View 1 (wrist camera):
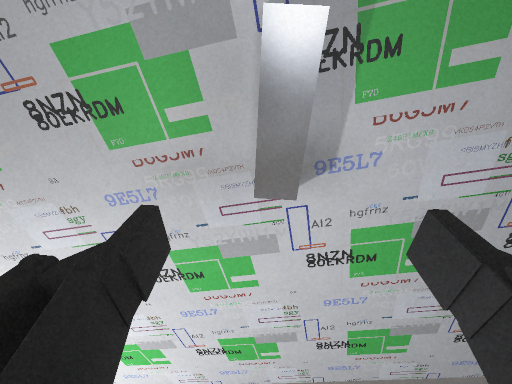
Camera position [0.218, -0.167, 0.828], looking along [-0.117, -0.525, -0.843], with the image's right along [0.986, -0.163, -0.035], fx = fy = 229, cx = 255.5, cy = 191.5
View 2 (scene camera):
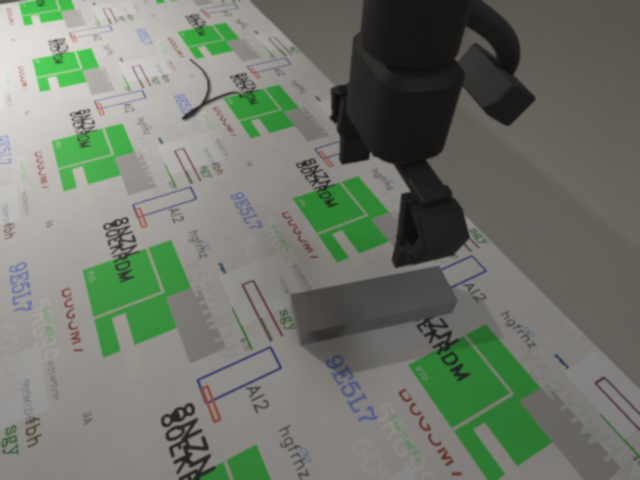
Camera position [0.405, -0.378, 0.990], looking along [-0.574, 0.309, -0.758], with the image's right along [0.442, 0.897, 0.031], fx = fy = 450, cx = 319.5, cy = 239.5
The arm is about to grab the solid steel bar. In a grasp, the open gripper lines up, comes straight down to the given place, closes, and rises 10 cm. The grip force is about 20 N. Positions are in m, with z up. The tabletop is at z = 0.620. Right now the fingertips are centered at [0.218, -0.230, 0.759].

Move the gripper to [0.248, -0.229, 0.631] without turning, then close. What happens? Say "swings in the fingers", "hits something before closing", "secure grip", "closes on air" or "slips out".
secure grip

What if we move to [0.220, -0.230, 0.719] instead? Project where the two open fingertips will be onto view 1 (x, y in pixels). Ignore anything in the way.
[195, 179] and [377, 181]

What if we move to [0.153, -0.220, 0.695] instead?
[102, 159] and [254, 161]

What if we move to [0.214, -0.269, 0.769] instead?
[180, 307] and [400, 313]

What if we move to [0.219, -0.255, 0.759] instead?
[186, 269] and [405, 274]

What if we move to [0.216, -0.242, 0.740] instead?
[184, 219] and [384, 222]

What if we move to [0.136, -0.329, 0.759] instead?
[104, 350] and [251, 356]

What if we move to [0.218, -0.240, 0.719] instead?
[197, 194] and [372, 197]

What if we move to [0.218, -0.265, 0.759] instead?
[192, 282] and [400, 287]
